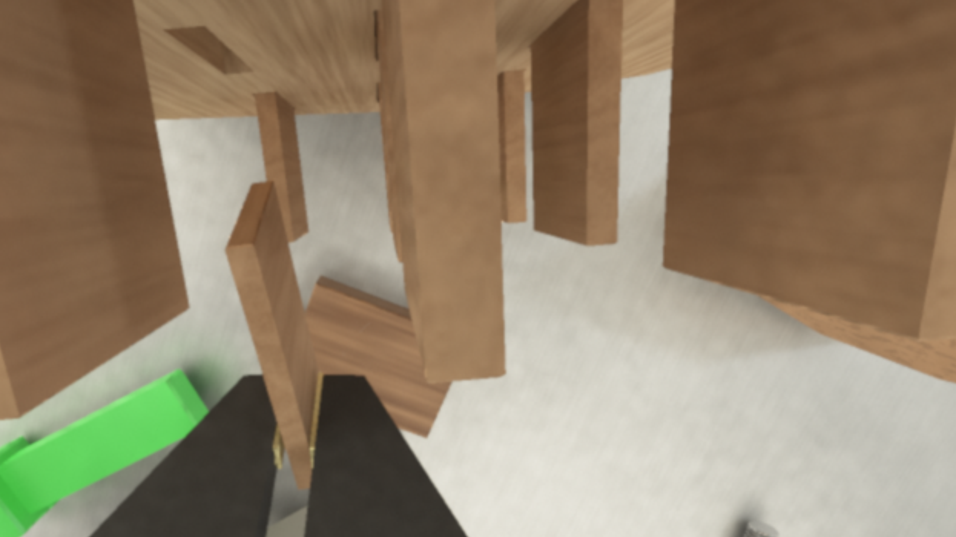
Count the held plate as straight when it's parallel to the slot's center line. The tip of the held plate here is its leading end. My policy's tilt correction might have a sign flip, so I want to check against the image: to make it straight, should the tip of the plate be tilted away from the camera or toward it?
The tip should be tilted away from the camera.
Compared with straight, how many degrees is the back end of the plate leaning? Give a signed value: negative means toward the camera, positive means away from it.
+18°
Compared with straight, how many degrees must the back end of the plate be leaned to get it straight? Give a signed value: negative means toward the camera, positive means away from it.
-18°
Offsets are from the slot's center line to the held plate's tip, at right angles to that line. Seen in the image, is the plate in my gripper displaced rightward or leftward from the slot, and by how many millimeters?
Rightward, 1 mm
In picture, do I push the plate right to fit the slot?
No
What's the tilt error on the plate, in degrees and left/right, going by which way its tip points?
6° left
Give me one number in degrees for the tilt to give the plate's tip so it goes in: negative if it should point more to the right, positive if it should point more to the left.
-6°
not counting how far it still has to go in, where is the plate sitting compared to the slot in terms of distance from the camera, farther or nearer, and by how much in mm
farther, 2 mm
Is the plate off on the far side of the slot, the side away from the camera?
Yes
